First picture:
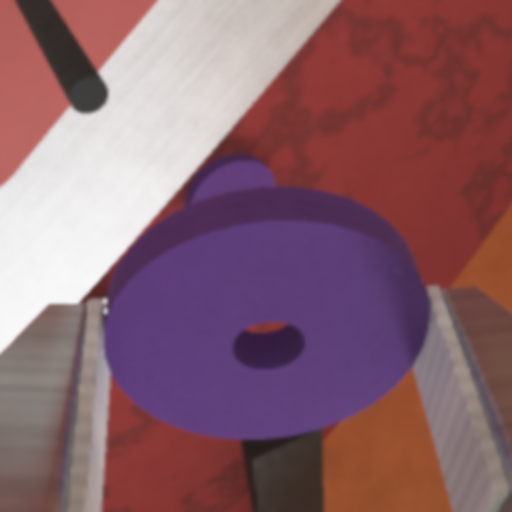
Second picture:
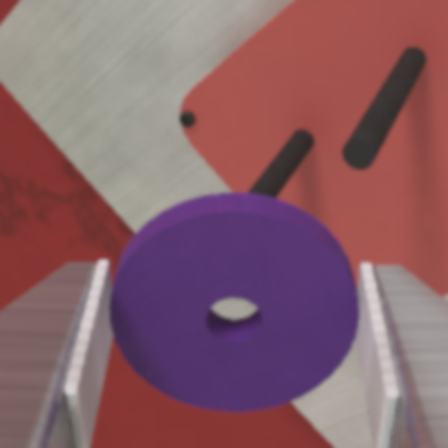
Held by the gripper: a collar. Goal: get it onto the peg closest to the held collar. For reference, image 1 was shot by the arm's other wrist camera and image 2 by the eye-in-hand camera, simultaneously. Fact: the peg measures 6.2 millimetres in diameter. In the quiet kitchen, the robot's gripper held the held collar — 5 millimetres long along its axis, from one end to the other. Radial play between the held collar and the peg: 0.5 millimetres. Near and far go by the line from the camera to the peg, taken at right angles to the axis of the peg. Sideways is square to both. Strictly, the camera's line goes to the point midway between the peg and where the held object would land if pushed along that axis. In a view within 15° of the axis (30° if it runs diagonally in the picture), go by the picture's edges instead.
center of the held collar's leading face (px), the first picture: (264, 309)
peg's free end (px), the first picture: (89, 95)
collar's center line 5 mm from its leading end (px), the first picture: (268, 344)
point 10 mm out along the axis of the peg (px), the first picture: (108, 128)
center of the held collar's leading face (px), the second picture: (234, 297)
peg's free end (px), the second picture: (358, 154)
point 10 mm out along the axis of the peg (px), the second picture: (344, 179)
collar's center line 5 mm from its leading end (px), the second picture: (234, 320)
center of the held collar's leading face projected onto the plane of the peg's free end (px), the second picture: (335, 145)
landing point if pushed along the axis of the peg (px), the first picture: (118, 96)
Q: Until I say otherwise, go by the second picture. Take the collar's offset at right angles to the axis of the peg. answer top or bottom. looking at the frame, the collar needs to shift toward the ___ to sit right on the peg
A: bottom
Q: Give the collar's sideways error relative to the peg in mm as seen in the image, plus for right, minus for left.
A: -4.5 mm
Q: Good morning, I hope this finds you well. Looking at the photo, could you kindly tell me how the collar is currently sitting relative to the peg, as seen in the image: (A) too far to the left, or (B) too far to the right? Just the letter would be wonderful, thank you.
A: A
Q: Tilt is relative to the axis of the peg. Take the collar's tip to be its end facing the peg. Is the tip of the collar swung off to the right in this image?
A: No.
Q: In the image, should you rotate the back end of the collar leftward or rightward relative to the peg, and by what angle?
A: Leftward, 21°
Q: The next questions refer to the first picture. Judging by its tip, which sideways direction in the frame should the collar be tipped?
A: Left
